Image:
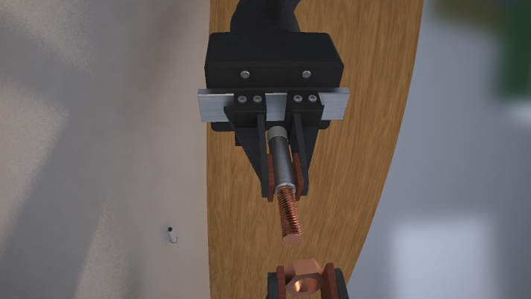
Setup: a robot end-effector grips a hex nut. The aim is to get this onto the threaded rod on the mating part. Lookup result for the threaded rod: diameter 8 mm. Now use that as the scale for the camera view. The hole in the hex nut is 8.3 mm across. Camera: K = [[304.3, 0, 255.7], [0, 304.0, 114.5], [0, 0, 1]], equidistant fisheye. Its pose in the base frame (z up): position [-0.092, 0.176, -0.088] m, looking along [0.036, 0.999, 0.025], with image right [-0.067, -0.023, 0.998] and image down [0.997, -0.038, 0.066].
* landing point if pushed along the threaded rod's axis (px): (295, 231)
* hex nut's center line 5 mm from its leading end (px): (304, 281)

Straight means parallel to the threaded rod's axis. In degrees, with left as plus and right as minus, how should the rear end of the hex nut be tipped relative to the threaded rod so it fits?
+5°

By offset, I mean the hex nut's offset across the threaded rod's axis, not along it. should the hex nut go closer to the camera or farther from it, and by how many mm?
farther from the camera, 6.2 mm

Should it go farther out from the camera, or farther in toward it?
Farther out from the camera, 6.2 mm.

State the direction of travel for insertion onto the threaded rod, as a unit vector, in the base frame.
[-0.56, 0.83, -0.06]
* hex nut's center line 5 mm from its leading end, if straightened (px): (303, 283)

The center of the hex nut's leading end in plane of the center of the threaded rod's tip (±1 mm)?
no
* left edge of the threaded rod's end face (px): (282, 240)

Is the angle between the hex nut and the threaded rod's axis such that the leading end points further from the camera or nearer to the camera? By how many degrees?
14° further

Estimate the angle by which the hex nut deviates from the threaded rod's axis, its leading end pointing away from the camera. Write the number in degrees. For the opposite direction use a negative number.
14
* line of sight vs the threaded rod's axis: 60°
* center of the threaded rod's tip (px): (292, 239)

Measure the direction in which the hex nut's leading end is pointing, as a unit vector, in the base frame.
[-0.32, 0.94, -0.09]
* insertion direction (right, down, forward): [-0.05, -0.59, 0.81]

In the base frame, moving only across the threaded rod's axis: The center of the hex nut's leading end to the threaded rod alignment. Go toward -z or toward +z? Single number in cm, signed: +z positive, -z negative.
-0.02
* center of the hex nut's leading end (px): (301, 270)
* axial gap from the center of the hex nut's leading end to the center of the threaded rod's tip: 1.71 cm
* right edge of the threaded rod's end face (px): (301, 238)

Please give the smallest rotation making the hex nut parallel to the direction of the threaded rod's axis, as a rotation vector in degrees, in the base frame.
[1, 2, 15]
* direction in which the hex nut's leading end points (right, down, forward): [-0.10, -0.36, 0.93]
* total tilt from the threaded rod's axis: 15°
